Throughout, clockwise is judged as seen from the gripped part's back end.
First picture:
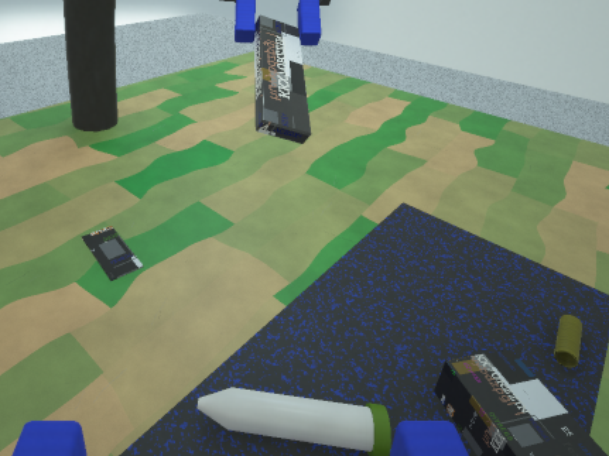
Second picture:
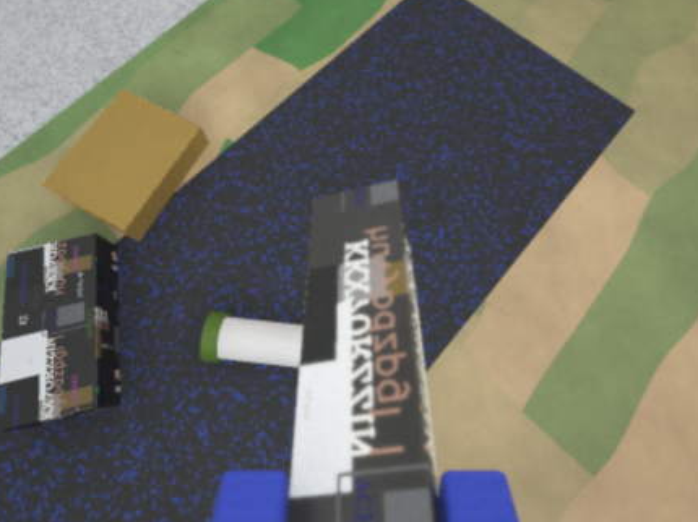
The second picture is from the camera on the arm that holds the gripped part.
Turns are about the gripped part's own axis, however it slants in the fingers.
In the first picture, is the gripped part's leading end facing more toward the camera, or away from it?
toward
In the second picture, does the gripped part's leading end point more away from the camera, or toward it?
away
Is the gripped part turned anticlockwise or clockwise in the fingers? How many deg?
18° anticlockwise
